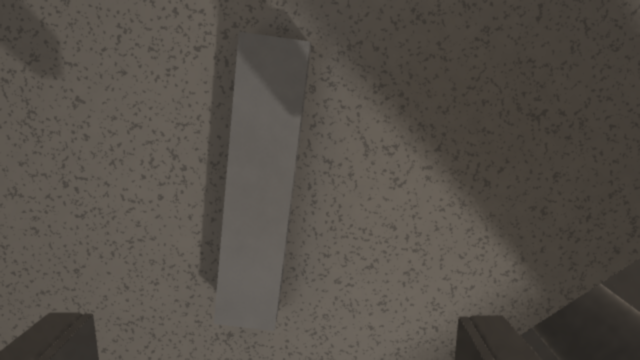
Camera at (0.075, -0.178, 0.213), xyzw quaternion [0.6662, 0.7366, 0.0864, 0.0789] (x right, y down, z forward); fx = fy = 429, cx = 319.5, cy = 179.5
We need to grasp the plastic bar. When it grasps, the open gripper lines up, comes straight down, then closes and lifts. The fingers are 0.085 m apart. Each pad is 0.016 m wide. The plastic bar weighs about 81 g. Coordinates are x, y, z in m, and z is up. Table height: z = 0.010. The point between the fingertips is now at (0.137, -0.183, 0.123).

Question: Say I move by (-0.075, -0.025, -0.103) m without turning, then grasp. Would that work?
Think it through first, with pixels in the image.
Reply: Open fingertips: (156, 40) and (354, 42)
Their height above the table: 0.009 m
Way in: clear.
The fingers overlap it by 0.015 m from their tips.
Width at the pads: 0.028 m
Once gripped, the pads press on it head-on.
Weight: about 81 g
Center of mass: (261, 186), 0.063 m horizontally from the middle of where it's gripped
The pads can hold that.
Answer: Yes.
